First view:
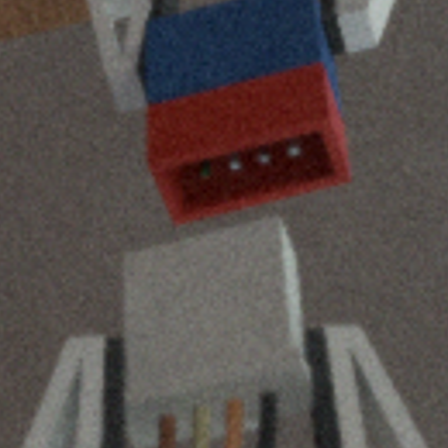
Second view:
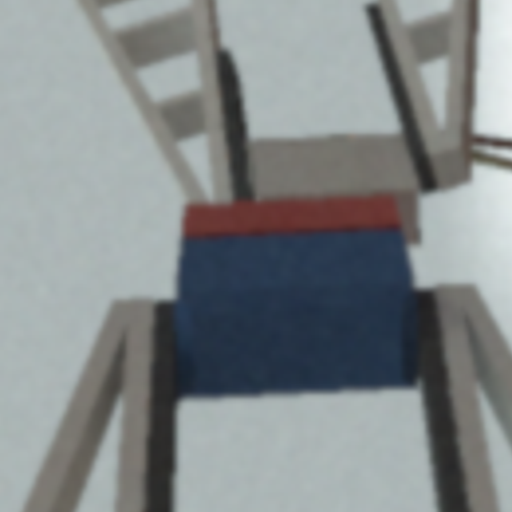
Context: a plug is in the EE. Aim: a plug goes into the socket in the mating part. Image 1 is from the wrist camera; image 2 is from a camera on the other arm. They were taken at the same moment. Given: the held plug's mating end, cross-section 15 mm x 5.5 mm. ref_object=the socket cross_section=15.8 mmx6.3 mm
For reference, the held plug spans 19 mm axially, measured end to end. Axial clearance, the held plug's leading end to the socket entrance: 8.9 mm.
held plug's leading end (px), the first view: [210, 252]
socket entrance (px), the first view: [250, 172]
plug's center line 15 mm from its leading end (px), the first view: [216, 372]
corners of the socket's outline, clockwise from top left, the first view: [163, 169], [320, 129], [336, 176], [182, 214]
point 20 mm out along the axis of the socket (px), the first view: [261, 323]
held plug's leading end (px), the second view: [338, 221]
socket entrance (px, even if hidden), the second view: [291, 247]
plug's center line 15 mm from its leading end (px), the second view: [331, 175]
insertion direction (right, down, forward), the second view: [0.09, 0.21, -0.97]
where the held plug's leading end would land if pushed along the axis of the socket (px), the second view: [343, 251]
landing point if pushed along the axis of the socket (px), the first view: [207, 188]

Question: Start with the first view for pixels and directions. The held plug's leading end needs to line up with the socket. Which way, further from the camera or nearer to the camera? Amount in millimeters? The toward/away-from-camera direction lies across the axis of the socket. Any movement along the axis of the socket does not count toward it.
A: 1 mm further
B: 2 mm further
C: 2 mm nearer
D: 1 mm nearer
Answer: C

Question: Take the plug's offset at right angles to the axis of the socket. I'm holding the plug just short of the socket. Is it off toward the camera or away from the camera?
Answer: It's off away from the camera.

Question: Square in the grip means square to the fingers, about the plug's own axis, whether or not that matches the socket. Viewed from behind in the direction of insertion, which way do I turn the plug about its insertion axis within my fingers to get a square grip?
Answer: Clockwise

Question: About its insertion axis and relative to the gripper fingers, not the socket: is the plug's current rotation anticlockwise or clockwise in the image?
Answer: anticlockwise

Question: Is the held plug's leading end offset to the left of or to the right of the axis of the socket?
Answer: left

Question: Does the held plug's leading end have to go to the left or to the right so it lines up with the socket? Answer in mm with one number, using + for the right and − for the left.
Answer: +4

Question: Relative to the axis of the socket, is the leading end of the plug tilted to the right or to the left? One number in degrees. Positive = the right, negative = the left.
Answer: 0

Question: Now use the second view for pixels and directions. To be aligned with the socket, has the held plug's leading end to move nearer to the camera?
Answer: yes

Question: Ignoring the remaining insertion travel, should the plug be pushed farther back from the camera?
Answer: No.
